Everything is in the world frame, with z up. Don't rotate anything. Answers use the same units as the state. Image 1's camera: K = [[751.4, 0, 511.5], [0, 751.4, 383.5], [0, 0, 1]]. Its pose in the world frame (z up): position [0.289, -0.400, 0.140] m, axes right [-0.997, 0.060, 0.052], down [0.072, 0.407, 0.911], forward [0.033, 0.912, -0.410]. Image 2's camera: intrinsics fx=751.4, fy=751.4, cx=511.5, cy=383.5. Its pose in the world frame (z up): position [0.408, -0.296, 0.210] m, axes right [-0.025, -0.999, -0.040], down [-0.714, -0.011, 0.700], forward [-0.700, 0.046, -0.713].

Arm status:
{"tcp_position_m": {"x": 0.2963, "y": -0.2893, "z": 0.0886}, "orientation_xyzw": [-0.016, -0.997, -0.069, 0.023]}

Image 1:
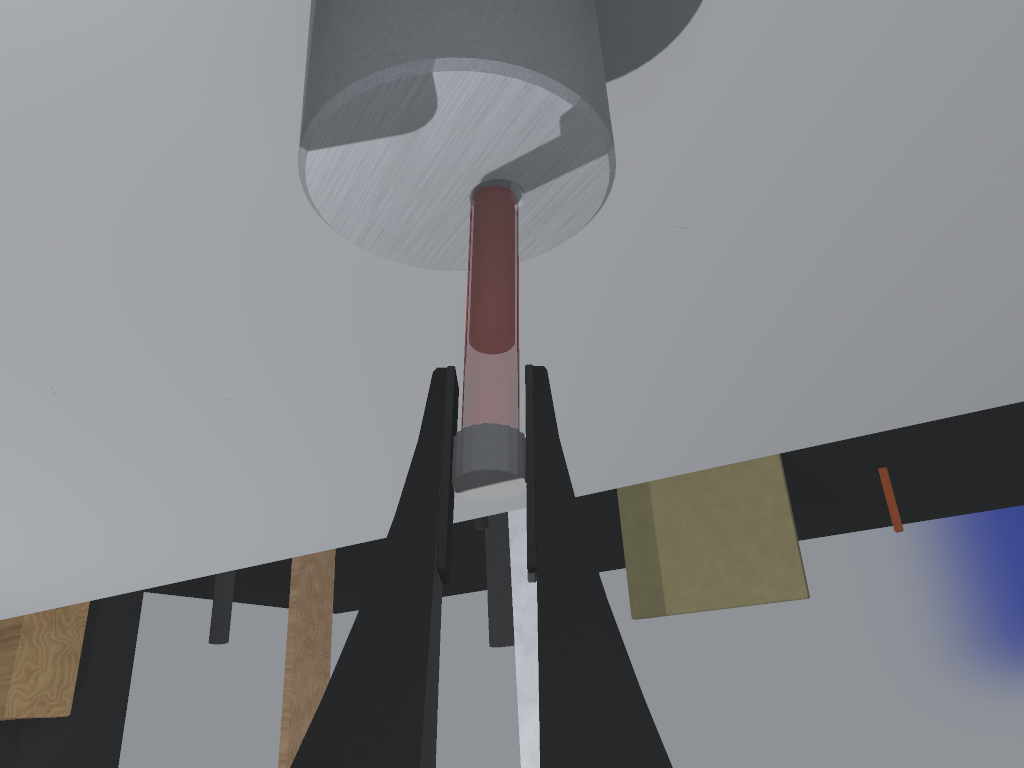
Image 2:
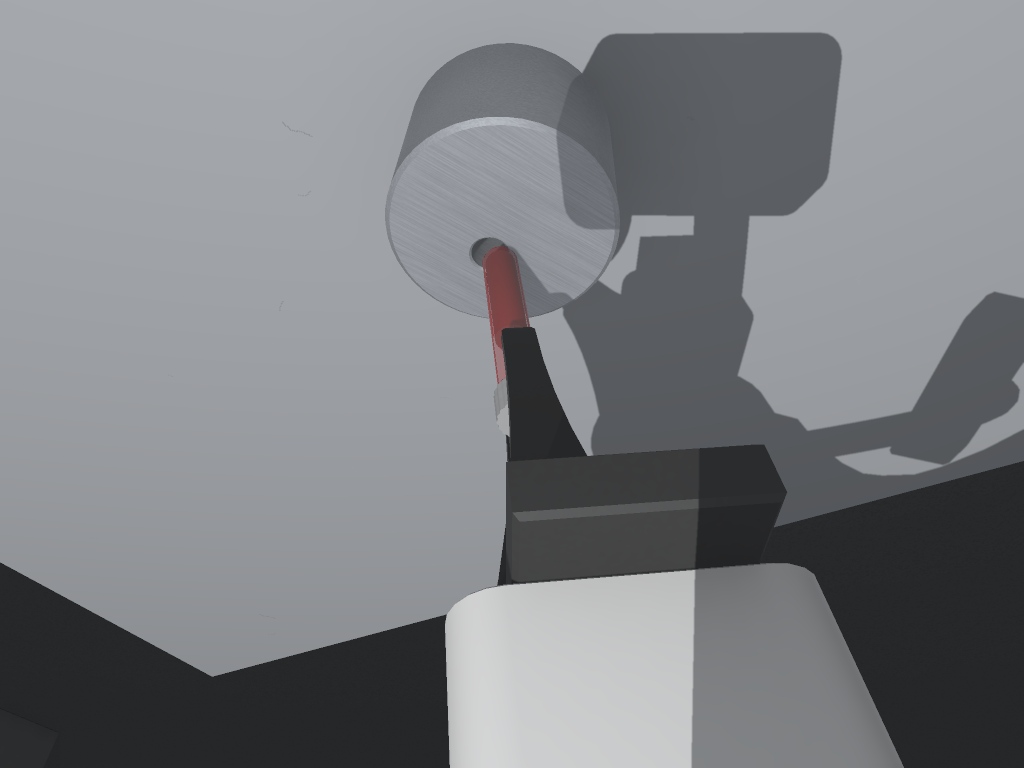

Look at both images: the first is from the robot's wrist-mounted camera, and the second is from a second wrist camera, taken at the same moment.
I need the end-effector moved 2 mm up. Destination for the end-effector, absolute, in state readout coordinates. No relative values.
{"x": 0.2963, "y": -0.2893, "z": 0.0906}

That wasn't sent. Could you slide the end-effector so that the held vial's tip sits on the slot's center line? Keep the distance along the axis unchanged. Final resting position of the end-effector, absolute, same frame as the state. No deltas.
{"x": 0.2958, "y": -0.2865, "z": 0.0886}

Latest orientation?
[-0.016, -0.997, -0.069, 0.023]
